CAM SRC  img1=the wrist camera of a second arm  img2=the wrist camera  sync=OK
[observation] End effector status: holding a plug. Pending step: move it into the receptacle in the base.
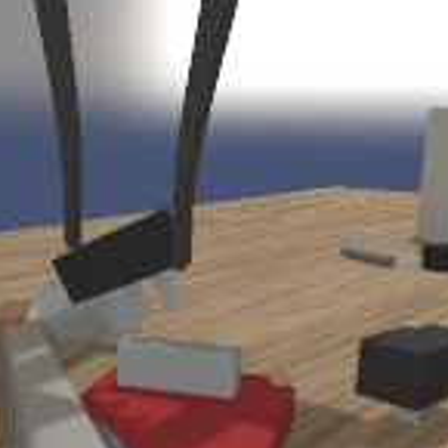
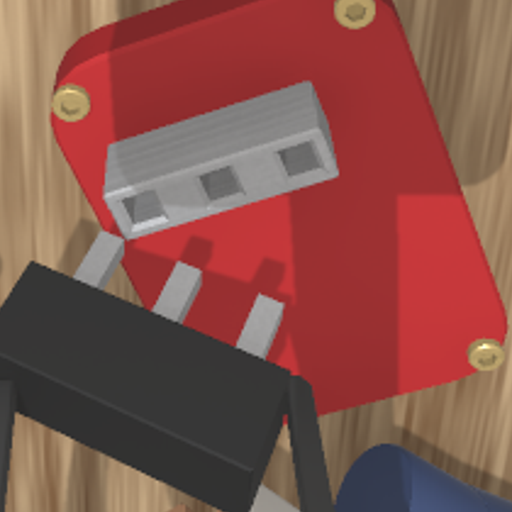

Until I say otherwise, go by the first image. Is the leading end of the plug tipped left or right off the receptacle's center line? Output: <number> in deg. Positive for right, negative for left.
26
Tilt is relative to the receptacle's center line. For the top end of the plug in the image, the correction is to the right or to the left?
right
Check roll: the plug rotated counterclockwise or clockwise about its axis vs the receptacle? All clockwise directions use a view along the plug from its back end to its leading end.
clockwise
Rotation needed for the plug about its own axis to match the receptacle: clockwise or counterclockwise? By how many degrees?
counterclockwise, 26°
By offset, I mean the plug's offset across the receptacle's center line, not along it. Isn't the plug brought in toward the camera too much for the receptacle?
Yes
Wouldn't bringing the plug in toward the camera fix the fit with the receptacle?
No
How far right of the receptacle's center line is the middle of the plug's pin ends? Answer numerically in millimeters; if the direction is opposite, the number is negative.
-9
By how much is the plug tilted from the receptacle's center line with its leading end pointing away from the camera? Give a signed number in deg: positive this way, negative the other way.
-6
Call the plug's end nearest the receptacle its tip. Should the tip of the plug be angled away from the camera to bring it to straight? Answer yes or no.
yes
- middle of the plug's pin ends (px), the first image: (147, 319)
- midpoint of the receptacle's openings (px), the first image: (178, 344)
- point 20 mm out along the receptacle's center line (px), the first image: (181, 273)
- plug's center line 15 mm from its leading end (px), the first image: (123, 269)
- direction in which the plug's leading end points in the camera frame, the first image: [0.43, 0.89, 0.14]
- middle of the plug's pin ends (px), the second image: (189, 273)
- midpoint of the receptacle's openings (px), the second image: (219, 187)
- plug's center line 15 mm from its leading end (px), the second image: (144, 362)
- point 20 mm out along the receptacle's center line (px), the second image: (225, 287)
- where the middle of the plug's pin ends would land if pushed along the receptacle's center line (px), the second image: (188, 235)
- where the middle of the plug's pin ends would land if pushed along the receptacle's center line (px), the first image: (146, 347)
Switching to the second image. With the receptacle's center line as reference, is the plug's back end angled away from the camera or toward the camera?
away
